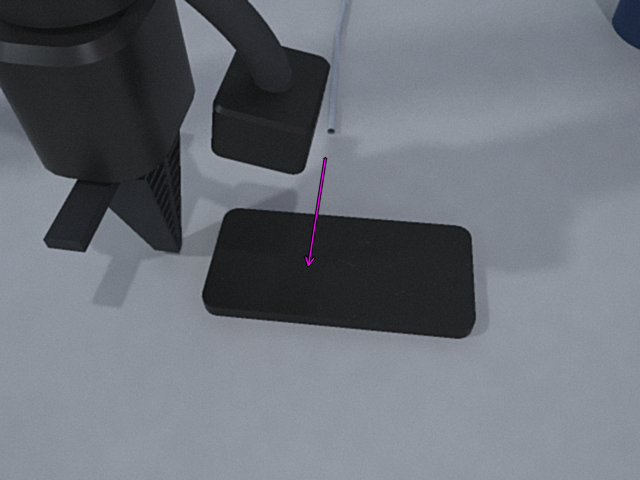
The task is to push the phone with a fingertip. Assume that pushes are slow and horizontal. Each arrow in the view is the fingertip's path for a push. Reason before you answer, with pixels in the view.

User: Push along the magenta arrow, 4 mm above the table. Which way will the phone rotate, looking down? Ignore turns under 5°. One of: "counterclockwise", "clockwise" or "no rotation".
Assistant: Center of mass: [340, 268]
Path: [325, 158] to [308, 265]
Looking along the push, its line passes 17 mm right of the center of mass.
Pushing on the right turns it counterclockwise.
Answer: counterclockwise
